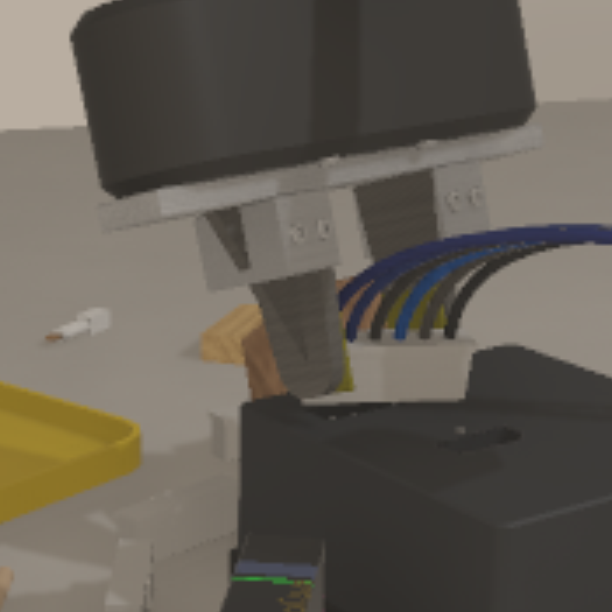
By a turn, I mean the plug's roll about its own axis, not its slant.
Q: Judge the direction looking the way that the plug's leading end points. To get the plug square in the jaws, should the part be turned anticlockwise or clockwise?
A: Anticlockwise
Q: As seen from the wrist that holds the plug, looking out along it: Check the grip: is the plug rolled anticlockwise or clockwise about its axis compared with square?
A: Clockwise
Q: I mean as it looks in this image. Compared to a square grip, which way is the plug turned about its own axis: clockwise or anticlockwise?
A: Clockwise
